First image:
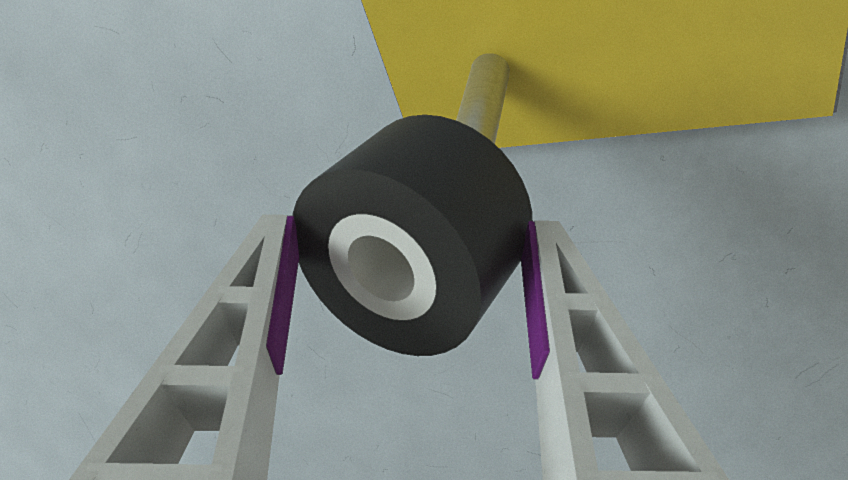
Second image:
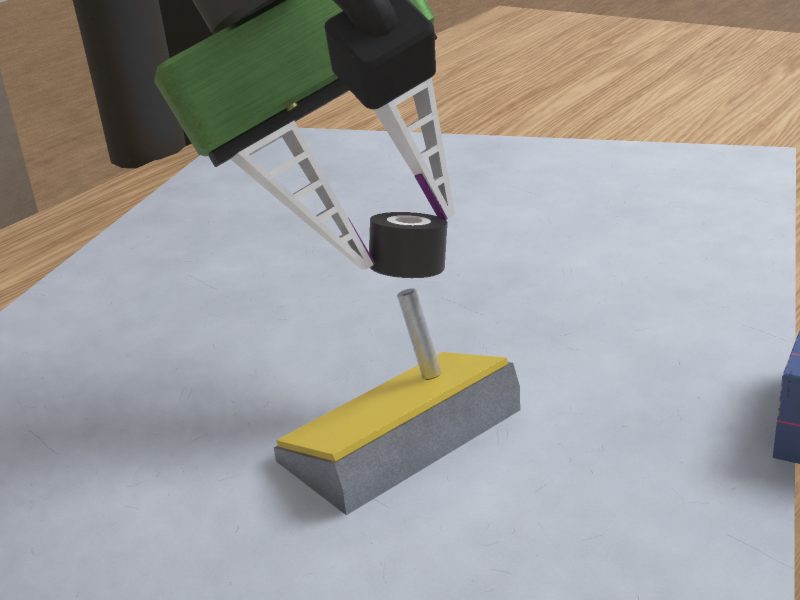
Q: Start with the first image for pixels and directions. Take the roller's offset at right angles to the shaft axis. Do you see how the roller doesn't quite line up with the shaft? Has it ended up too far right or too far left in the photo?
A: It's ended up too far left.
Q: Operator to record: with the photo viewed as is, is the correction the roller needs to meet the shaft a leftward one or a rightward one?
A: Rightward
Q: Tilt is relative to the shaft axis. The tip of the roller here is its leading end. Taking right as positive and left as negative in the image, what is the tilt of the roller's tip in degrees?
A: 18°
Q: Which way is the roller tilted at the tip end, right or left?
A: Right
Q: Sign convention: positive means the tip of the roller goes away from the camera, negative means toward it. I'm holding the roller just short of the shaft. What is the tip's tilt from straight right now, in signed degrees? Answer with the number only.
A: 8
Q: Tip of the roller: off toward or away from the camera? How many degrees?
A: Away, 8°
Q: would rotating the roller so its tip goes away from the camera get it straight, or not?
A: no
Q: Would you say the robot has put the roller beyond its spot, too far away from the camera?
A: No
